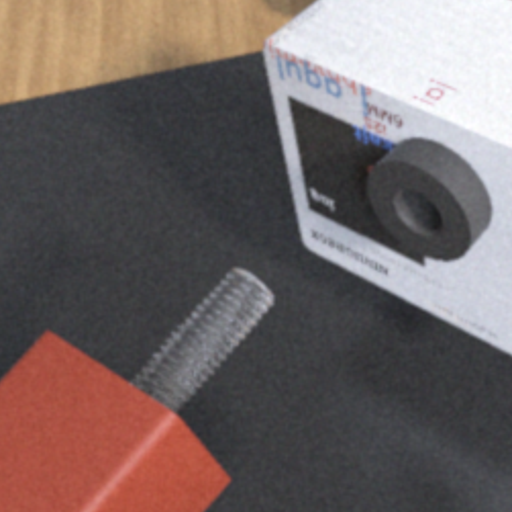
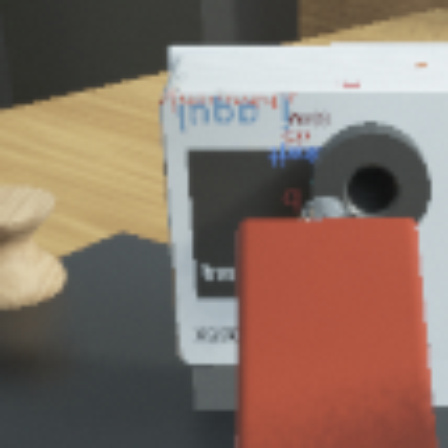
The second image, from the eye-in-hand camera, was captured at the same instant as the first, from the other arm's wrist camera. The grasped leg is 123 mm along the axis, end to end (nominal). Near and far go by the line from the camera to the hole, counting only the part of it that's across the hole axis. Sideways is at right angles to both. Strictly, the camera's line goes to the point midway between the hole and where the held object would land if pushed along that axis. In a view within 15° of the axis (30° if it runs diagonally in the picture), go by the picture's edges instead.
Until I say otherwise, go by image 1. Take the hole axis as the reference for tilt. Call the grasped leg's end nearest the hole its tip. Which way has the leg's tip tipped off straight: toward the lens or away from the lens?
Toward the lens, by 6°.
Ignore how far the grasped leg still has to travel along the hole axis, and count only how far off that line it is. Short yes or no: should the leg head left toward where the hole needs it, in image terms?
No
